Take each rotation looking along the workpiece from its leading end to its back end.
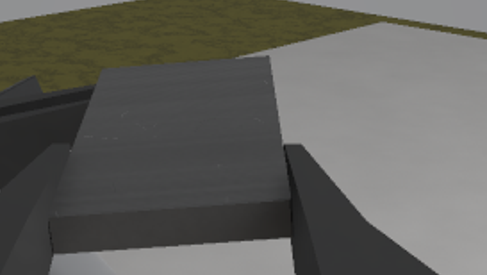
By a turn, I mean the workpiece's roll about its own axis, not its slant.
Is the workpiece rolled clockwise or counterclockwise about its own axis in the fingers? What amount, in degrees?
Clockwise, 5 degrees
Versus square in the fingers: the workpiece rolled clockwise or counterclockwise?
Clockwise
